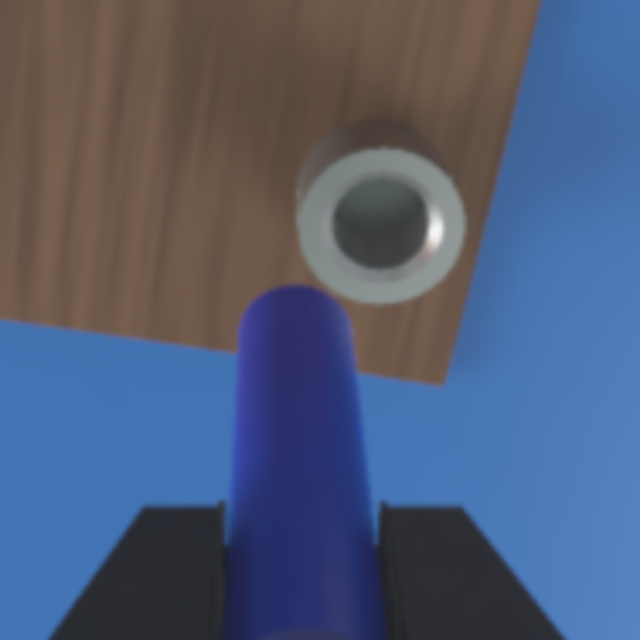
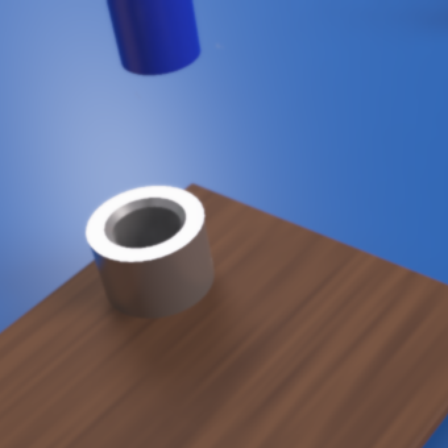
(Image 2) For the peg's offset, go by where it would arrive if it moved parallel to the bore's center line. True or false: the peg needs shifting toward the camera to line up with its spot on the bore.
False
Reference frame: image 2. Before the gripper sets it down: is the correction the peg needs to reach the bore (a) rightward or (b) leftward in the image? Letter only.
b
